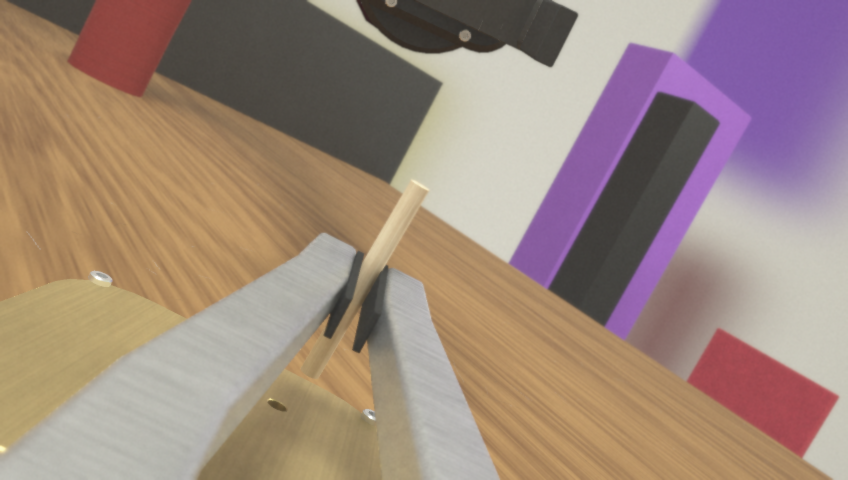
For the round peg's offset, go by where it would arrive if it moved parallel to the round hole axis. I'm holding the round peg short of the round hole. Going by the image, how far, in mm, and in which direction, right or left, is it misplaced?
3.0 mm, right
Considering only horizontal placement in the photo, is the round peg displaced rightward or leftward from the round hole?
It's displaced rightward.
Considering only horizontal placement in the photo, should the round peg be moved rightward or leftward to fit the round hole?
It should be moved leftward.
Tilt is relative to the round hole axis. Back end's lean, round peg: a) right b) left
a
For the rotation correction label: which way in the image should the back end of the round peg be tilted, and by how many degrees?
Left, 3°
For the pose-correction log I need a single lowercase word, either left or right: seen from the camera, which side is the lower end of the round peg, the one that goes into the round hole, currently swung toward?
left
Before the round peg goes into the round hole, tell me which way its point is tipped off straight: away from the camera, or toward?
Away
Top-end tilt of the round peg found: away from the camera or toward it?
The top end is tilted 3° toward the camera.
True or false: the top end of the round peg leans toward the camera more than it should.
True
